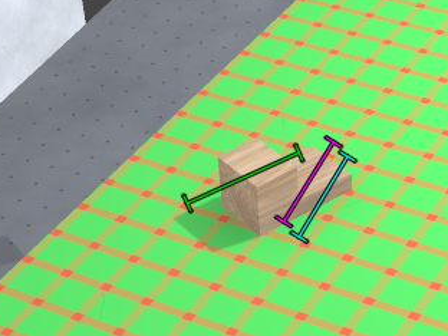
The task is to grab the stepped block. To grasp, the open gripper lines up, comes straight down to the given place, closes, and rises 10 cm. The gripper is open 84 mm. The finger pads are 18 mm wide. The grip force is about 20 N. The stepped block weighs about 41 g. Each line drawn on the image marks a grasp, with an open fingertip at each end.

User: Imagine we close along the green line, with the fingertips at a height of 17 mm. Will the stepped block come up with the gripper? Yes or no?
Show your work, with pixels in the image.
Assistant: Open fingertips: (187, 203) and (299, 152)
Way in: clear.
The fingers overlap it by 21 mm from their tips.
Width at the pads: 30 mm
Once gripped, the pads press on it head-on.
Weight: about 41 g
Center of mass: (273, 184), 20 mm horizontally from the middle of where it's gripped
The pads can hold that.
Answer: Yes
